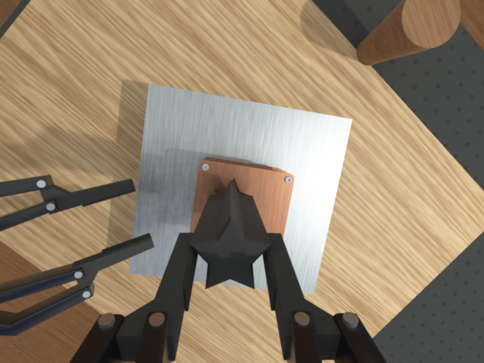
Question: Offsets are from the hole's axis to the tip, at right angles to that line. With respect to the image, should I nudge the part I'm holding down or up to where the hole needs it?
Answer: down

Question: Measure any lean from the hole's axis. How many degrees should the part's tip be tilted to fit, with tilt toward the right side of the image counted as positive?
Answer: -2°

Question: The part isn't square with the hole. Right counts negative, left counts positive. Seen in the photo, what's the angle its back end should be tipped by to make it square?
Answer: -2°

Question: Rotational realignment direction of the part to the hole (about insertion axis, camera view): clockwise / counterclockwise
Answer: clockwise
